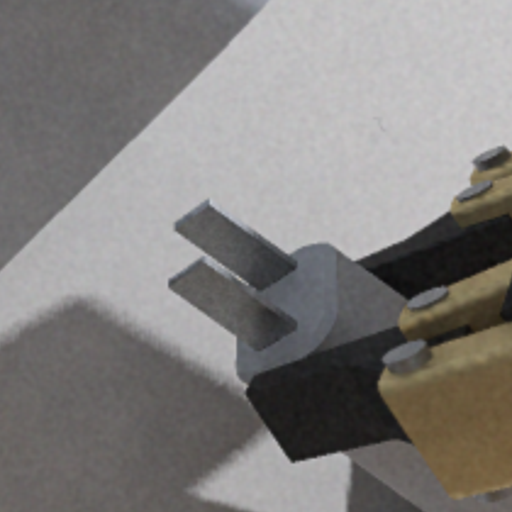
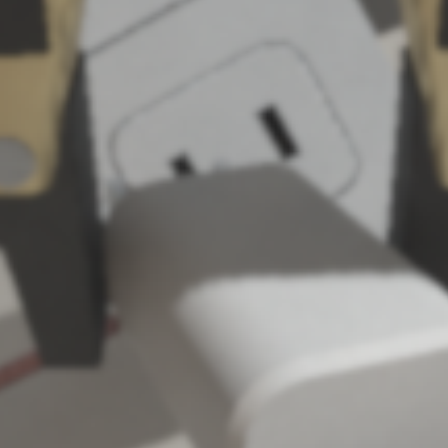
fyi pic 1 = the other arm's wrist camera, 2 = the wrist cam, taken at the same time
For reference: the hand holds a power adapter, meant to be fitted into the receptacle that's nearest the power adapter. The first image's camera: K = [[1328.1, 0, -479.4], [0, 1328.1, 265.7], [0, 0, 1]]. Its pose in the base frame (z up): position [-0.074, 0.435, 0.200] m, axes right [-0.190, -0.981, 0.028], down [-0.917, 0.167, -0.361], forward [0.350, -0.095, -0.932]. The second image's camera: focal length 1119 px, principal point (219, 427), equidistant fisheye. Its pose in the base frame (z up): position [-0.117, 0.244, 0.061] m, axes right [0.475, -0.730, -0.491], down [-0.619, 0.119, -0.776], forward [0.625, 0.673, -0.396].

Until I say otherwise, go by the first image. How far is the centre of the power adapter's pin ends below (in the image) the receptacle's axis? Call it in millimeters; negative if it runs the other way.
4
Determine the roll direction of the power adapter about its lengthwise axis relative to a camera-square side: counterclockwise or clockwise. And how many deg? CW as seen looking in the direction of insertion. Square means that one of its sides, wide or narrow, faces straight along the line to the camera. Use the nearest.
Counterclockwise, 30°
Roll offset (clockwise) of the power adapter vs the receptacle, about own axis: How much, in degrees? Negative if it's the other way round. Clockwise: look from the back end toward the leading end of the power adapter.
25
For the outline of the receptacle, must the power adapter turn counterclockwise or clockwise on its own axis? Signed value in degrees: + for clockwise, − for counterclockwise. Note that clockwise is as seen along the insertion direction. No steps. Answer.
-25
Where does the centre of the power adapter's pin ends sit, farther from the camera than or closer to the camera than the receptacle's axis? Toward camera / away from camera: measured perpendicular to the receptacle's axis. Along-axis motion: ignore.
Closer
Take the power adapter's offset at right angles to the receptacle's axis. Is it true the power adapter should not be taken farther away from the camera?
No
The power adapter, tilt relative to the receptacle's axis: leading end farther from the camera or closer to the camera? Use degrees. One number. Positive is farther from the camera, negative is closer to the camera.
-18
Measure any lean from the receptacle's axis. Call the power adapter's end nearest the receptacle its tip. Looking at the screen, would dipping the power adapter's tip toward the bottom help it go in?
No
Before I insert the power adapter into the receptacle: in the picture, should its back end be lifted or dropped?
Dropped
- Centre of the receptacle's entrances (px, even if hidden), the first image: (116, 145)
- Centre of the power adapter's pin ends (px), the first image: (187, 240)
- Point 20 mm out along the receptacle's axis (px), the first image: (234, 237)
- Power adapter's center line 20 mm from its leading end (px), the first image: (303, 325)
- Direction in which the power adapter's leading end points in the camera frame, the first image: [-0.82, -0.57, -0.05]
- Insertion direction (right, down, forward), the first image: [-0.71, -0.66, 0.23]
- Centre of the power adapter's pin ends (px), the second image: (166, 192)
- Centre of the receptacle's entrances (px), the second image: (234, 157)
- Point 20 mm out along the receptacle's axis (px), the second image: (241, 196)
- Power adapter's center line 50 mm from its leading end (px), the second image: (349, 408)
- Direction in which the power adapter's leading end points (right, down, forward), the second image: [-0.32, -0.50, 0.80]
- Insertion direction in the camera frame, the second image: [-0.02, -0.44, 0.90]
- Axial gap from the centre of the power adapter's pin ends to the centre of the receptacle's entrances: 15 mm
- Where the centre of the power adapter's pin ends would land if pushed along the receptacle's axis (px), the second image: (169, 163)
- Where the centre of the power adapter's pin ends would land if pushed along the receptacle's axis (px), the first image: (96, 169)
